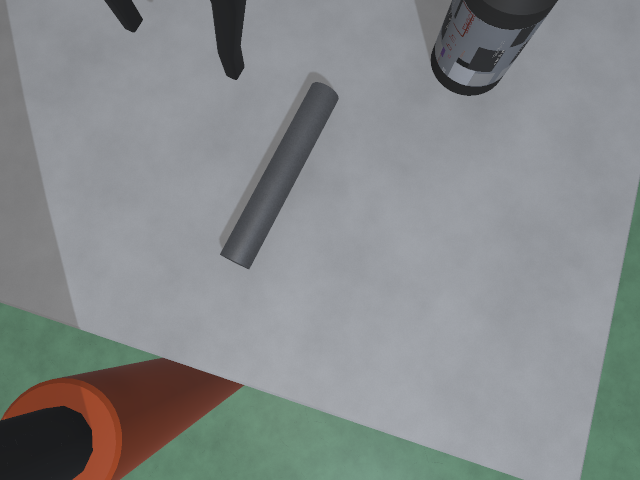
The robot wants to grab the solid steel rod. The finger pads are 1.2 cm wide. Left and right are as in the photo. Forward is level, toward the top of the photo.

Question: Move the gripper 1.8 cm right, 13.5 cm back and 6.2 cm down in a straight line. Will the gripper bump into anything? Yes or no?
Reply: No
